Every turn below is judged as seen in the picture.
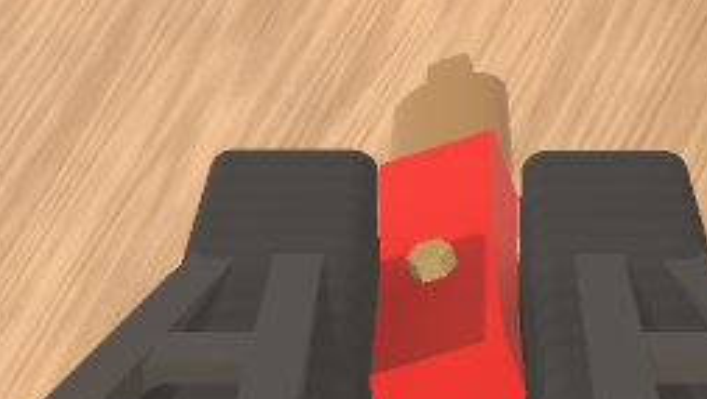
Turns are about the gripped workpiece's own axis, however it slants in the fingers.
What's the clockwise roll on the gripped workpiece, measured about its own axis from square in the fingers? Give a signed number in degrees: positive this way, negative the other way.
-20

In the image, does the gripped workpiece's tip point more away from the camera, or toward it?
away
